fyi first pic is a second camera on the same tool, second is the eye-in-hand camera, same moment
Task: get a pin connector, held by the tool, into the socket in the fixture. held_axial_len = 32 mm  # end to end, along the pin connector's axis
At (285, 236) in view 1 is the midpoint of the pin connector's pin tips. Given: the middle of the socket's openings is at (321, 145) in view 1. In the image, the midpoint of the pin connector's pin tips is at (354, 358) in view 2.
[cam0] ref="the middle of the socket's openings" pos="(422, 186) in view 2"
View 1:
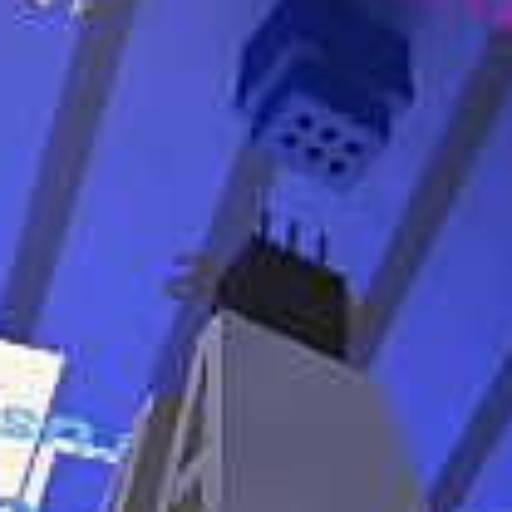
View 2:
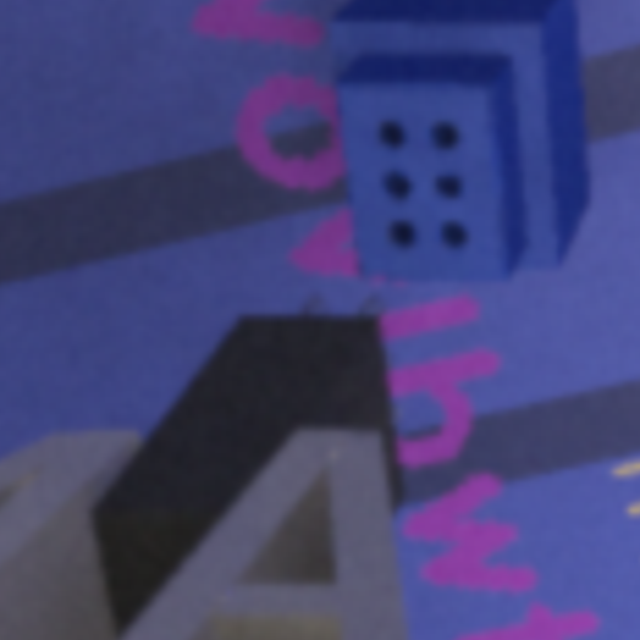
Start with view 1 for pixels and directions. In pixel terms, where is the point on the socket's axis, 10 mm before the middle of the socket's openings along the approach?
(318, 197)
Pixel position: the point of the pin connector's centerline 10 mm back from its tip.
(280, 299)
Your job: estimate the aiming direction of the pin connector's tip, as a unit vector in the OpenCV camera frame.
[0.00, -0.56, 0.83]
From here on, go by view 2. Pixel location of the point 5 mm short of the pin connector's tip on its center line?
(333, 392)
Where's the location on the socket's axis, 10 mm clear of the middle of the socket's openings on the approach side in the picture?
(387, 238)
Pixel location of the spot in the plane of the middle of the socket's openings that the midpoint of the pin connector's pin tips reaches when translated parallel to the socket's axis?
(427, 243)
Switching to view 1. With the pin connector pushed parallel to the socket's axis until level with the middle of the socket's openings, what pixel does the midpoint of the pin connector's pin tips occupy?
(293, 129)
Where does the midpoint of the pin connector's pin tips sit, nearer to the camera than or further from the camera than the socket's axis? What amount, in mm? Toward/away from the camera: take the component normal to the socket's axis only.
2.2 mm nearer
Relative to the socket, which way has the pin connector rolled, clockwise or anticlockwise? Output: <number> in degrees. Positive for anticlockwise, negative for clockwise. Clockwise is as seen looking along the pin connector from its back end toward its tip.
1
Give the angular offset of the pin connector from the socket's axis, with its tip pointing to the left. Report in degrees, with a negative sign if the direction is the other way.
0
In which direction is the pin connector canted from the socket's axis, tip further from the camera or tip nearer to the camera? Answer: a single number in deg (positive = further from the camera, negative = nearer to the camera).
0
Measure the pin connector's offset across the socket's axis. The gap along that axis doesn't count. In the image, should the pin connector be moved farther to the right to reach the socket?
Yes
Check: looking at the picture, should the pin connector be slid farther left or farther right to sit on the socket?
Farther right
